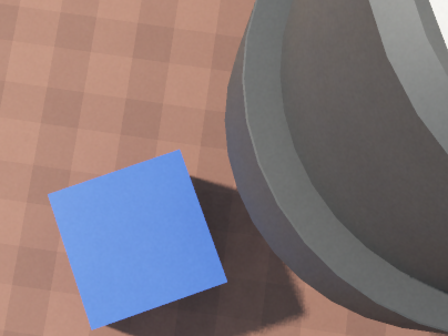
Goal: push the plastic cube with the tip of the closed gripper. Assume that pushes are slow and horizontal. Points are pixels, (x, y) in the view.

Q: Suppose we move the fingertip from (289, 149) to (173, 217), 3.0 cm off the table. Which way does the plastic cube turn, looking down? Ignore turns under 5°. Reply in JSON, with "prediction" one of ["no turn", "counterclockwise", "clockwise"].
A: {"prediction": "no turn"}
